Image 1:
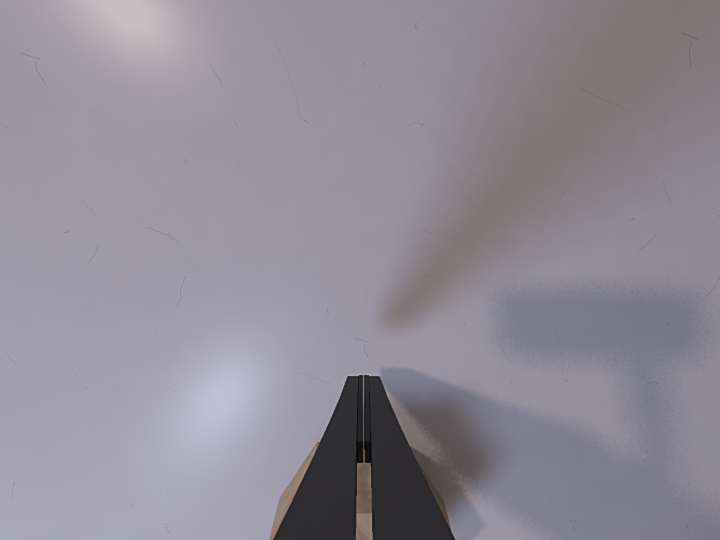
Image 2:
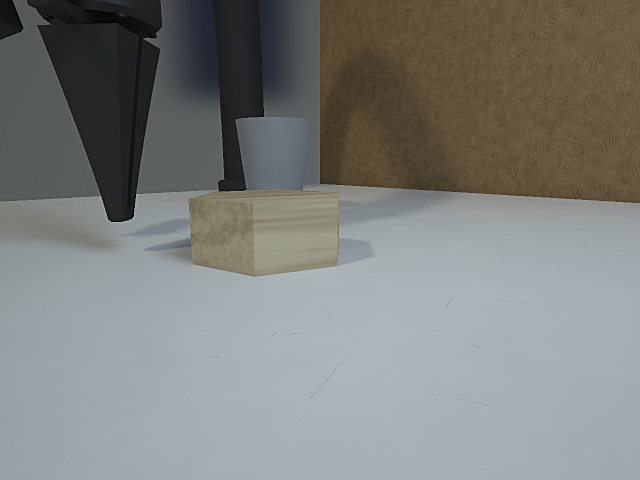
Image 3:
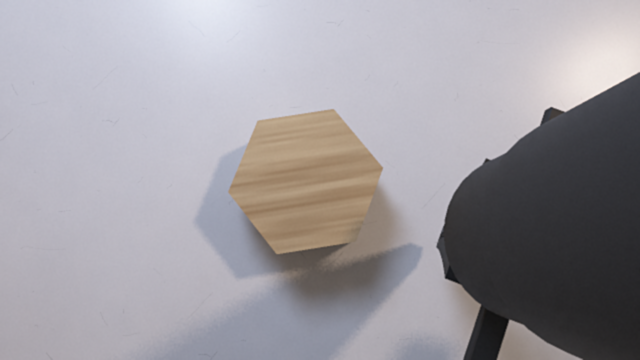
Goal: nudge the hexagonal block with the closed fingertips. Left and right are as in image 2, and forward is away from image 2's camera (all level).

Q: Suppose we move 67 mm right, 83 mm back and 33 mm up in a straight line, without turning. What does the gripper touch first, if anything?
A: Nothing
